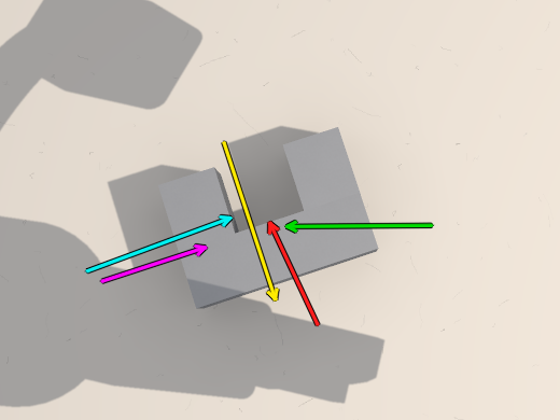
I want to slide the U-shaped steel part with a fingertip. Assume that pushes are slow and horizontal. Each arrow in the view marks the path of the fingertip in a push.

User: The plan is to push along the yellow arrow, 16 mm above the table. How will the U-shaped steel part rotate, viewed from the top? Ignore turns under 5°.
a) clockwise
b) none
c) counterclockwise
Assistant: c
